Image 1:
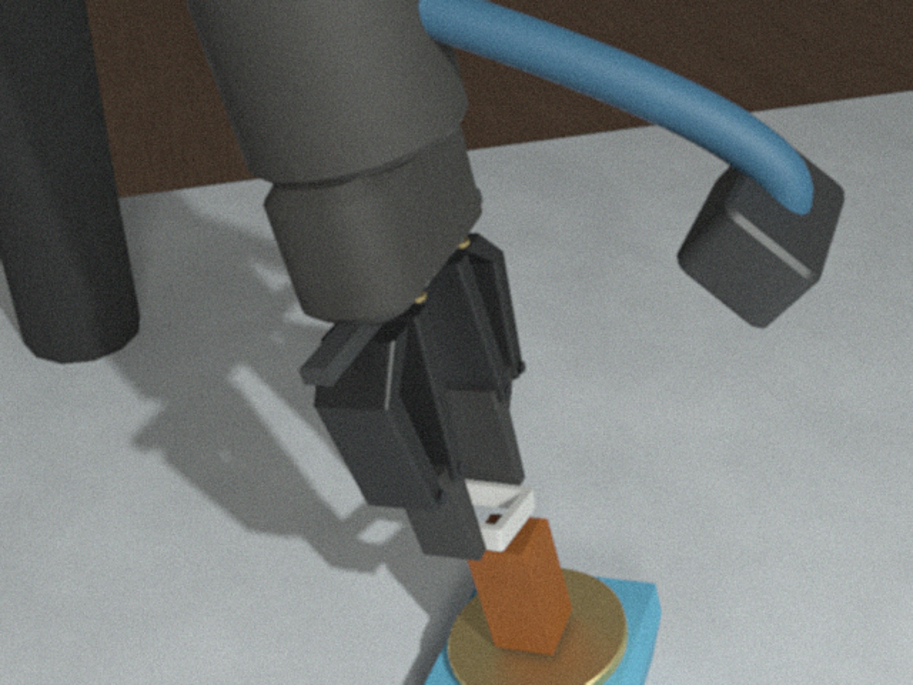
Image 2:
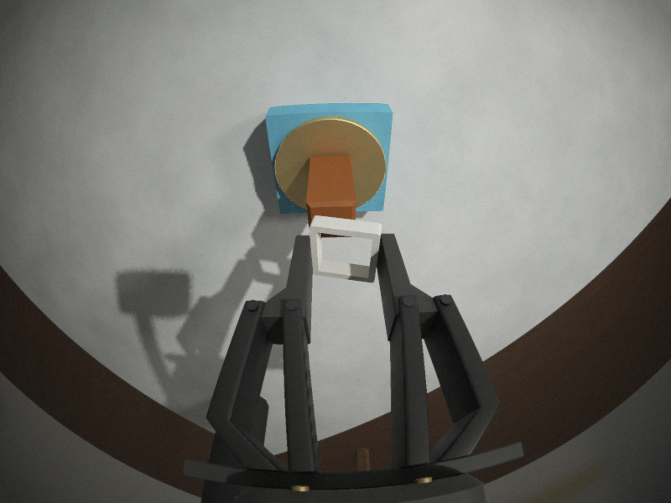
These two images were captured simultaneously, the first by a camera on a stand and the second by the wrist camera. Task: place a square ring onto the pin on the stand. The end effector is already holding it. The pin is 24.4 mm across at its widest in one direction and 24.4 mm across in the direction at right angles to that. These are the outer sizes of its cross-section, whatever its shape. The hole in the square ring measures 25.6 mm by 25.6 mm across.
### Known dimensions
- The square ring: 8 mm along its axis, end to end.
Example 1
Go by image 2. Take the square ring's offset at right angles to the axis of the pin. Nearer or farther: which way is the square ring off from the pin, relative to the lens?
Farther
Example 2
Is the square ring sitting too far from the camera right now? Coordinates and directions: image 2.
Yes
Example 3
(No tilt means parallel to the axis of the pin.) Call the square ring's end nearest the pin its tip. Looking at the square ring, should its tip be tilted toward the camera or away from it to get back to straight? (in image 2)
toward
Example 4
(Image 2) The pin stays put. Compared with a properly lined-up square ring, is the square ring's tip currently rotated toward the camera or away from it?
The tip is rotated 3° away from the camera.
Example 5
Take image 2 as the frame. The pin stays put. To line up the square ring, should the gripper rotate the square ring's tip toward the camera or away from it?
Rotate the tip 3° toward the camera.
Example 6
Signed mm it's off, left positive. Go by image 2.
-7 mm
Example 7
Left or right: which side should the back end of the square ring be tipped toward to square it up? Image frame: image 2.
Right
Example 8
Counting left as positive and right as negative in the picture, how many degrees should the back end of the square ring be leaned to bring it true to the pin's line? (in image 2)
-12°
